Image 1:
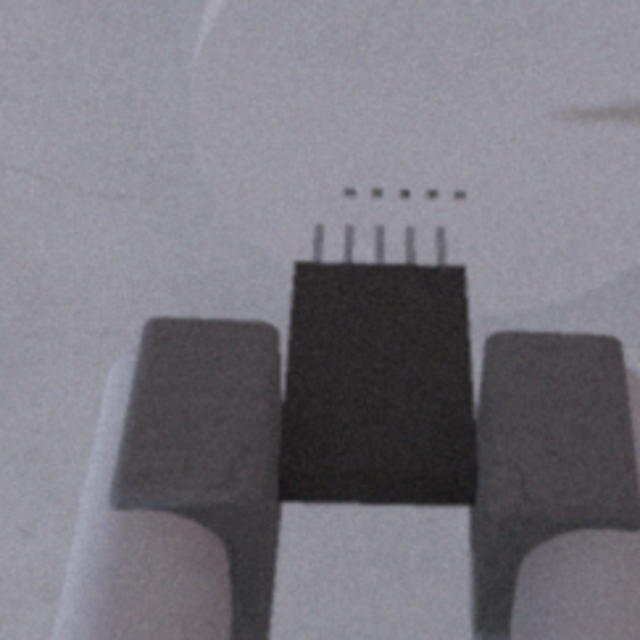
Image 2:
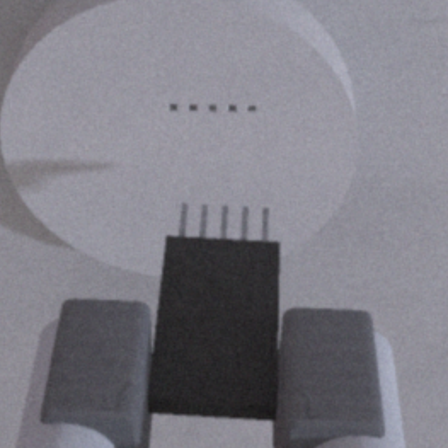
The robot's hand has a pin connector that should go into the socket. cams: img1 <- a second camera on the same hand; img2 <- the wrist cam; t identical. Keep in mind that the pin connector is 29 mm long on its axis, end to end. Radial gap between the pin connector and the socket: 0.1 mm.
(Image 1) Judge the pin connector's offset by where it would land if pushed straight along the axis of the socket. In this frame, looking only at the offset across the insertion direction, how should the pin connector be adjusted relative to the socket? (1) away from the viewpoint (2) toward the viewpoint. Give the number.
1
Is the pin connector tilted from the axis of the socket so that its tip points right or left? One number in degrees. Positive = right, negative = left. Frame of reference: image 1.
-1
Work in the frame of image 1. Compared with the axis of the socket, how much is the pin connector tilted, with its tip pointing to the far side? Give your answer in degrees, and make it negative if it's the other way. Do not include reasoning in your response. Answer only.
6
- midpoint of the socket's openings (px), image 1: (405, 194)
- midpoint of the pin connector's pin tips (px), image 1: (379, 228)
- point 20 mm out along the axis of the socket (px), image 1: (401, 358)
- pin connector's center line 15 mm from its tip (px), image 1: (378, 350)
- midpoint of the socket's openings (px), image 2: (212, 108)
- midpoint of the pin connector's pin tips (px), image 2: (225, 207)
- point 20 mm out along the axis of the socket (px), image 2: (206, 210)
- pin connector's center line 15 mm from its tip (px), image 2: (218, 303)
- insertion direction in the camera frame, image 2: [0.03, -0.67, 0.74]
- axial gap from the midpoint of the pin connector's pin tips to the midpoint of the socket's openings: 11.6 mm
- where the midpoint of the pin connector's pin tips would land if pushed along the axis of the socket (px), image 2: (227, 150)
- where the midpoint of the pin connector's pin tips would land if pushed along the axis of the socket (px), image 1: (383, 138)
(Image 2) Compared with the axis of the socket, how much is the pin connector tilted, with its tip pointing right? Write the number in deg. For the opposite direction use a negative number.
1
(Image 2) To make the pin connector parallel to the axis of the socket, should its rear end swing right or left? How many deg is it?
1° right
